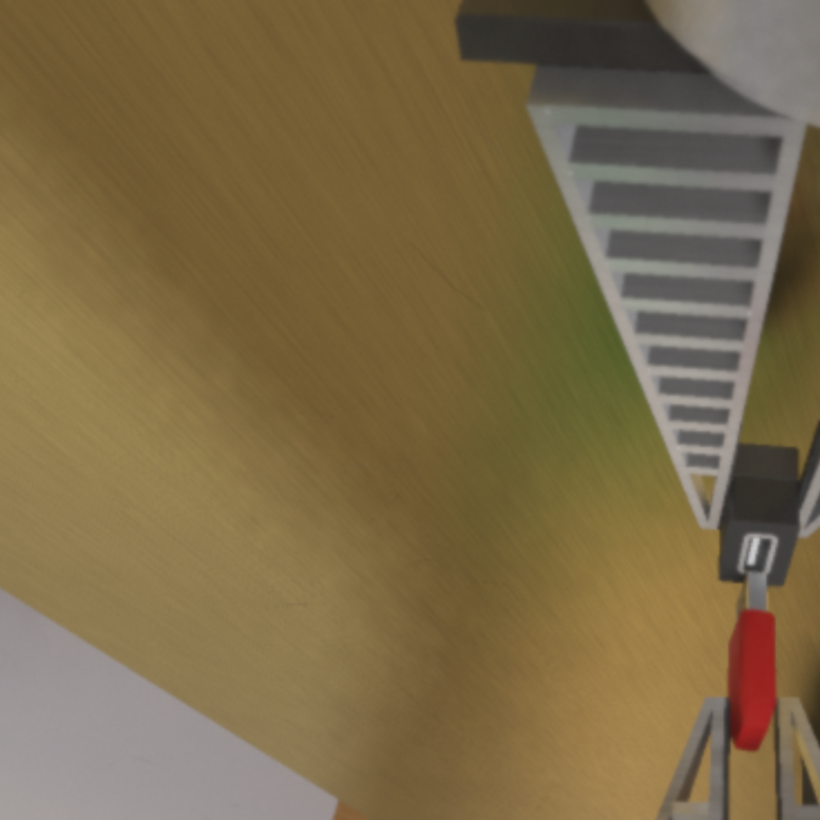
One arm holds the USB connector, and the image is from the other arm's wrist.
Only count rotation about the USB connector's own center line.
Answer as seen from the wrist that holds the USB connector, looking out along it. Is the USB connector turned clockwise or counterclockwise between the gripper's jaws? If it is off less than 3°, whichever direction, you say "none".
Clockwise

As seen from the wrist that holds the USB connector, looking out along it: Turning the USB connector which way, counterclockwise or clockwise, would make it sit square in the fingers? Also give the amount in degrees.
Counterclockwise, 15°

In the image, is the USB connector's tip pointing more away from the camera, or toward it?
Away

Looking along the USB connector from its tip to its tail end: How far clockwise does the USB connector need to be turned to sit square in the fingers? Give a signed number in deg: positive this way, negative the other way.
15
